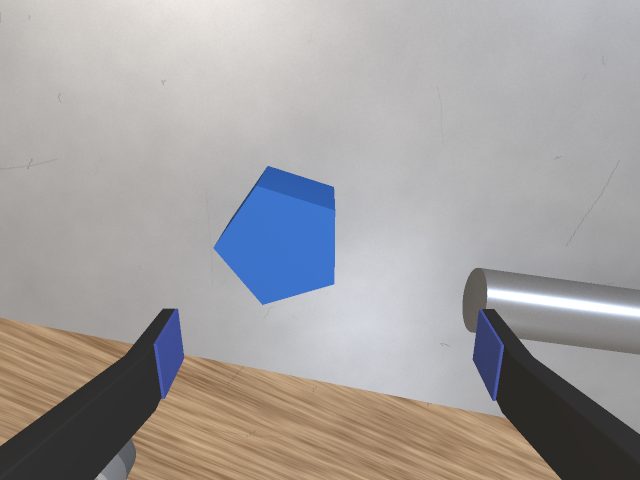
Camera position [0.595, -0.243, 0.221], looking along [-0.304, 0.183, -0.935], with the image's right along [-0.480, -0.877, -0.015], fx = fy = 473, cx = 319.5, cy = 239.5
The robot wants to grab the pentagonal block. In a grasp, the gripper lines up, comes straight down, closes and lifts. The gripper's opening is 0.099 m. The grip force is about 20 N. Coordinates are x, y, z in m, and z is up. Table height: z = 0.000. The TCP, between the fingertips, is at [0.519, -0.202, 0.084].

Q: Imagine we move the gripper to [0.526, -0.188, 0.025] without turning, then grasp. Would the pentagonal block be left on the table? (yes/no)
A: no
